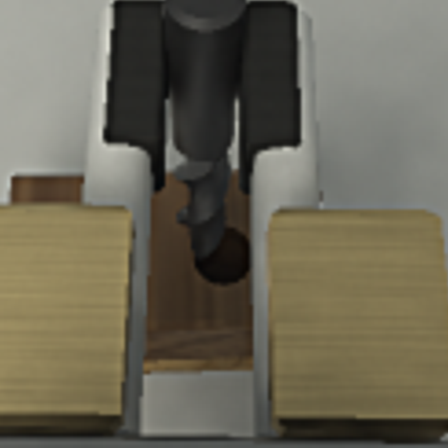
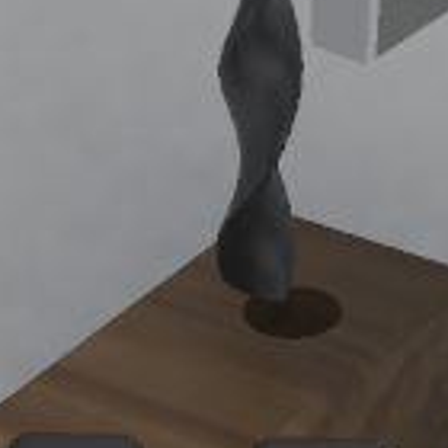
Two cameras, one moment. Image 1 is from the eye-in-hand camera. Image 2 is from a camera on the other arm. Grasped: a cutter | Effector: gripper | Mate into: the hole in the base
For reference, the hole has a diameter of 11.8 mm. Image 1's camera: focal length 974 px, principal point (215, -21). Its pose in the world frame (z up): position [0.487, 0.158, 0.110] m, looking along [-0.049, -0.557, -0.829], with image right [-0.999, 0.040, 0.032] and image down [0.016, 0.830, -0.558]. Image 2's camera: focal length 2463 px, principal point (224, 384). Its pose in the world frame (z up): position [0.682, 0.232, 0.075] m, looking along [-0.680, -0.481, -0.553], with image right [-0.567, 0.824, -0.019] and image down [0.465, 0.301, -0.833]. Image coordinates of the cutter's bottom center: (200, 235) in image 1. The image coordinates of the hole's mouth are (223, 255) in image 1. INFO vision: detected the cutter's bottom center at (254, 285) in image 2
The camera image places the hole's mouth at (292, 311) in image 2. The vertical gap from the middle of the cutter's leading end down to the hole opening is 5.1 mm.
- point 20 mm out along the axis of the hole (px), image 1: (227, 218)
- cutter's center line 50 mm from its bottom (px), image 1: (202, 137)
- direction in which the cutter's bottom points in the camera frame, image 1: [-0.02, 0.51, 0.86]
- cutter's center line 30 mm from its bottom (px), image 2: (261, 54)
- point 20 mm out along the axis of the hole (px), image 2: (291, 161)
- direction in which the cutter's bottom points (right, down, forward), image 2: [-0.02, 0.81, 0.59]
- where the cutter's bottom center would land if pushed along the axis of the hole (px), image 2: (254, 322)
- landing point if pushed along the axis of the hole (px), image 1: (200, 244)
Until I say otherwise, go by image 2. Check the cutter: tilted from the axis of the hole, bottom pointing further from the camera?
yes
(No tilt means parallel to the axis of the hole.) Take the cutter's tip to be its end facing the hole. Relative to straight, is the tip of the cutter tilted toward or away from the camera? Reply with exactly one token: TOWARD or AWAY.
AWAY
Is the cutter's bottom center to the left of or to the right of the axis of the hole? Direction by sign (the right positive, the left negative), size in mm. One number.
-4
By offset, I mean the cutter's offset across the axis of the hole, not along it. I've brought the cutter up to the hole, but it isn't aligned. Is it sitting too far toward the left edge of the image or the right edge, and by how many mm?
The left edge, 4 mm
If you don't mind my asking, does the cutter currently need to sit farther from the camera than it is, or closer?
farther
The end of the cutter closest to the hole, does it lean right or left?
It leans left.
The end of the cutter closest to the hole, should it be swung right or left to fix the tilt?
It should be swung right.
